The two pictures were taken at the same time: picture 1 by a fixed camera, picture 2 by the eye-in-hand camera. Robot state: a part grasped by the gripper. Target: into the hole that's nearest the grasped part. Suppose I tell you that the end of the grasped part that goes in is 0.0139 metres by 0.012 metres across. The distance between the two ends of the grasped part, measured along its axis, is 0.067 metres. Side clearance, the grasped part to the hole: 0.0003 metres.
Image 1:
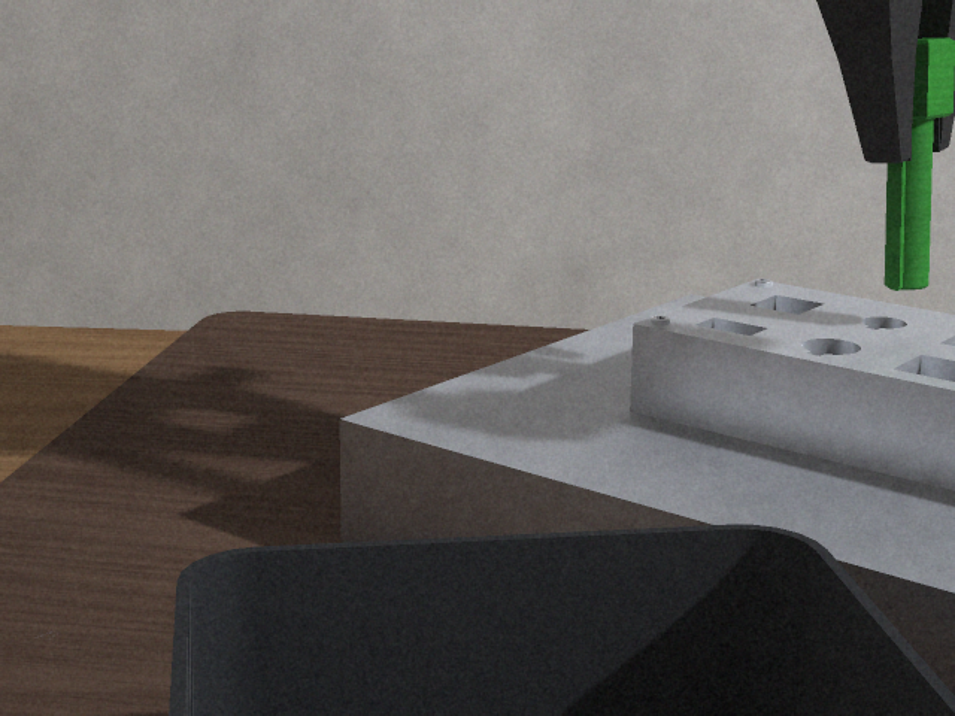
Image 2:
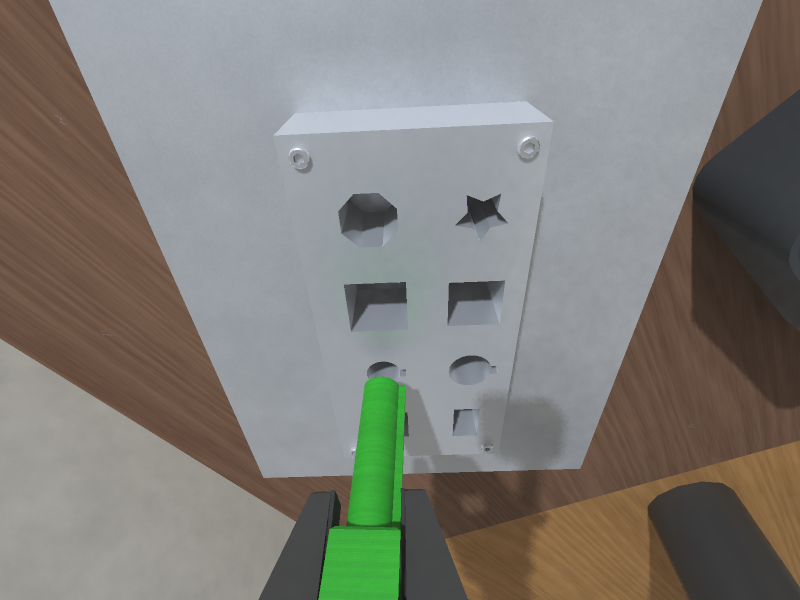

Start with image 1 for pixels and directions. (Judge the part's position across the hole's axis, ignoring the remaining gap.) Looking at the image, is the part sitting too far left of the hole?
No
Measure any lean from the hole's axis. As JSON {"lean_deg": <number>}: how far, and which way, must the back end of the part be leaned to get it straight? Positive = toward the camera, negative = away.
{"lean_deg": 4}
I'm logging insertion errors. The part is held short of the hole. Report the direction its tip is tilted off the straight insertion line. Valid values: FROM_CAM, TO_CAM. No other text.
TO_CAM
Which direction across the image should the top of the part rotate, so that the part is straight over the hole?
Right
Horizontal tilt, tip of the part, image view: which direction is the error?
Right
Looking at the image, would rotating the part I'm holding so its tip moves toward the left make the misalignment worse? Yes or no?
No
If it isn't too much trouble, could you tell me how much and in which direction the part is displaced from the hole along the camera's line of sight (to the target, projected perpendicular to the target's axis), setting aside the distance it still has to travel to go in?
2.6 mm toward the camera
